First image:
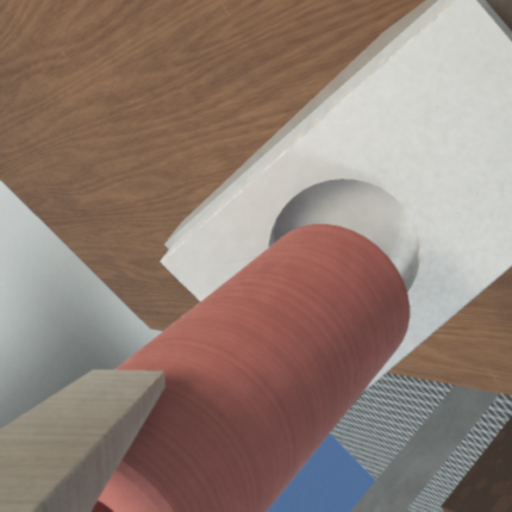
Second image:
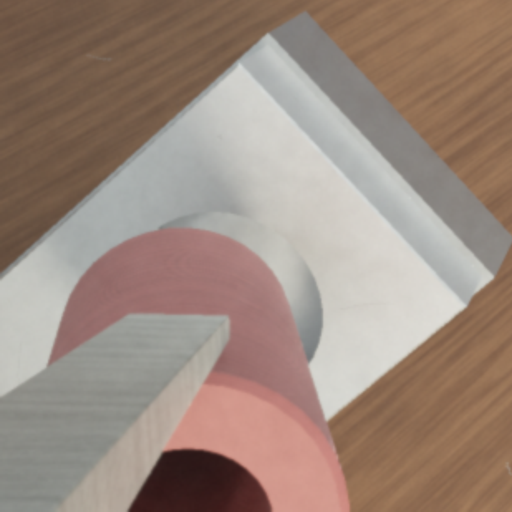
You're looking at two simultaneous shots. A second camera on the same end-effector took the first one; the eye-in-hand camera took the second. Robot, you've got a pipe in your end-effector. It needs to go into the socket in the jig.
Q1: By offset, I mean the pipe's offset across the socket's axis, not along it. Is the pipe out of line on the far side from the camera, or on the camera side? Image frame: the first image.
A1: On the far side from the camera, 4.4 mm.
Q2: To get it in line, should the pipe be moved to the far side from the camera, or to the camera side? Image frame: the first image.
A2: To the camera side, 4.4 mm.
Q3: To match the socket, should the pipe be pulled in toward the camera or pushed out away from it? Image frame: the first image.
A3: Pulled in
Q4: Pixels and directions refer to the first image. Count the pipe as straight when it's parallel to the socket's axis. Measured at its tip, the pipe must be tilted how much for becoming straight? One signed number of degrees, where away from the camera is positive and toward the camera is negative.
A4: +12°
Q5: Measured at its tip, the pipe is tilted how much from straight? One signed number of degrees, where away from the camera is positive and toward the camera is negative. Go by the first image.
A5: -12°
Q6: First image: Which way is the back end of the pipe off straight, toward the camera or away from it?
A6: Away from the camera, by 12°.
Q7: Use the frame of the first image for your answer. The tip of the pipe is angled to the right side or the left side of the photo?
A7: It is angled to the right side.
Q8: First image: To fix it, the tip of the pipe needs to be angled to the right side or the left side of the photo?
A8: It needs to be angled to the left side.
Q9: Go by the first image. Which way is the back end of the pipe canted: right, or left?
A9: It's canted left.
